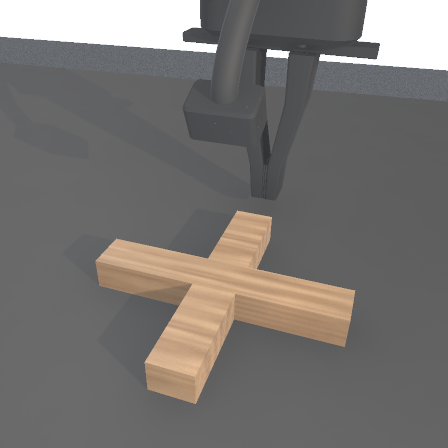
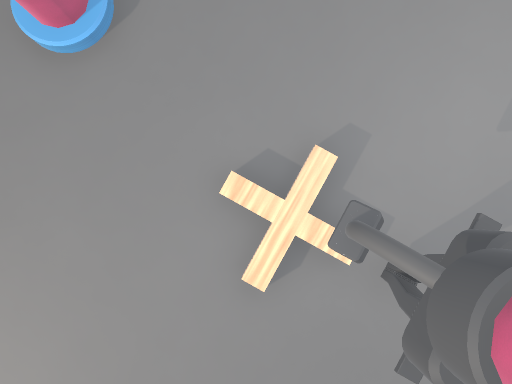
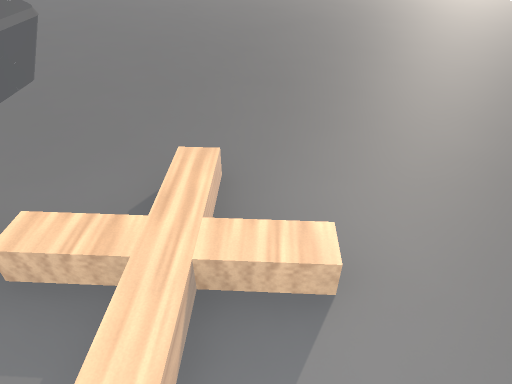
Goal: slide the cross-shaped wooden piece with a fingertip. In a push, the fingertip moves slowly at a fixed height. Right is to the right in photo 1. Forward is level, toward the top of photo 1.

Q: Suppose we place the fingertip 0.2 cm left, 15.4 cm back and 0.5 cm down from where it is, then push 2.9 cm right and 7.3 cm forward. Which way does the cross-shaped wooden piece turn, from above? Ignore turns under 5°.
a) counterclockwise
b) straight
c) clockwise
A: a
